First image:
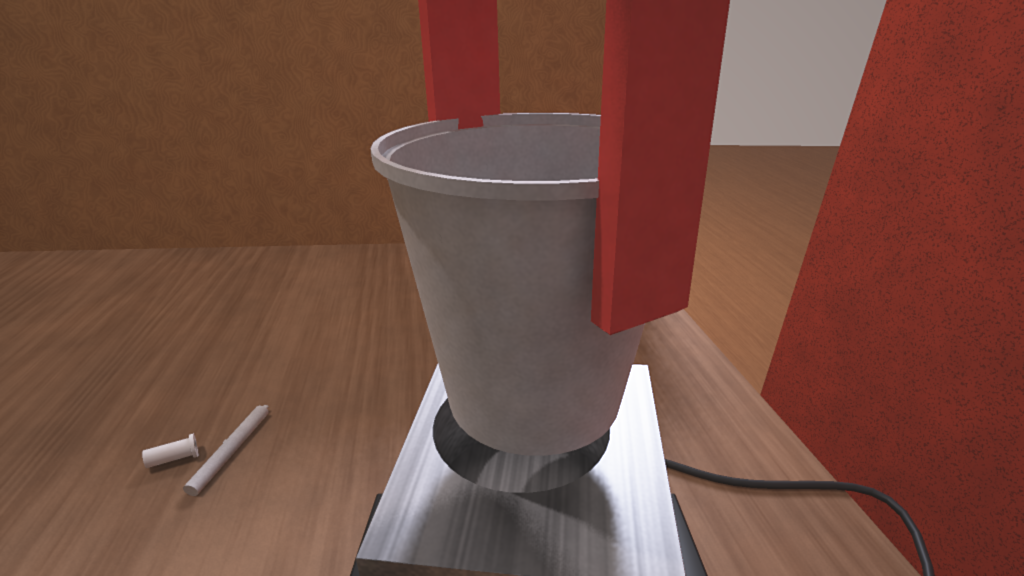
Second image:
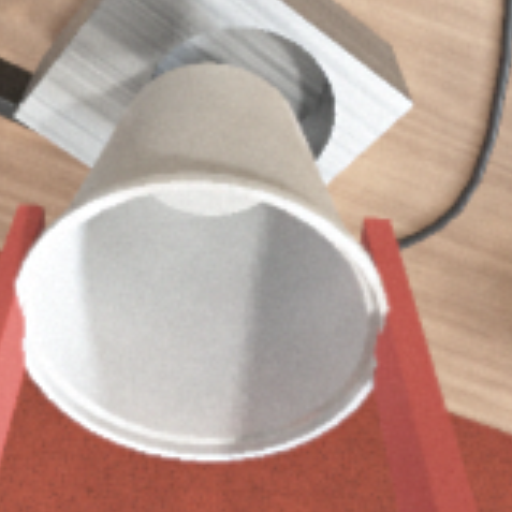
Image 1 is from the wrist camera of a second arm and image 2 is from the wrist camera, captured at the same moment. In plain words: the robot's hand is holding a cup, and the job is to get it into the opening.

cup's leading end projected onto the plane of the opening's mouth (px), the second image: (211, 114)
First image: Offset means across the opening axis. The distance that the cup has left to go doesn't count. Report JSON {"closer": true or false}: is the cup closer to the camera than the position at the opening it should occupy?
{"closer": true}
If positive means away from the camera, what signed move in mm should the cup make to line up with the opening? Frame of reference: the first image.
+4.6 mm
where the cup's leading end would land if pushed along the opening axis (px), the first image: (534, 437)
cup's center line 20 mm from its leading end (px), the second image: (205, 207)
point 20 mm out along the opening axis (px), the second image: (237, 171)
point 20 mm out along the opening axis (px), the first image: (520, 344)
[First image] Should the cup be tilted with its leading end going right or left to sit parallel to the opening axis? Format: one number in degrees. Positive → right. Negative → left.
0
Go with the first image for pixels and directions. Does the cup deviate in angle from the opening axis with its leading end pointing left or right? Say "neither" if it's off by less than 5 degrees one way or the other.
neither
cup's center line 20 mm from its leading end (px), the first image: (535, 305)
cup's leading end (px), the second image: (209, 144)
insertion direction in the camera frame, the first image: [0.01, 0.89, 0.45]
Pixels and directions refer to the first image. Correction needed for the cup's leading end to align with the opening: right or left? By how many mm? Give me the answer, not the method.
2.7 mm left
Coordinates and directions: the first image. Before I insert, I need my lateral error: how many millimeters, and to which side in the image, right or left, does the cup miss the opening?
2.7 mm, right
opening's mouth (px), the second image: (238, 115)
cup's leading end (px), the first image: (534, 393)
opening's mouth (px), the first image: (521, 422)
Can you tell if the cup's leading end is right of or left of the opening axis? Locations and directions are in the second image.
left
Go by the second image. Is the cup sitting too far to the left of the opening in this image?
Yes
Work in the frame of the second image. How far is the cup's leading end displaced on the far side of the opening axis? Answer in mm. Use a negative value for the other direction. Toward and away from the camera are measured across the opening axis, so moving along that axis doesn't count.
-0.1
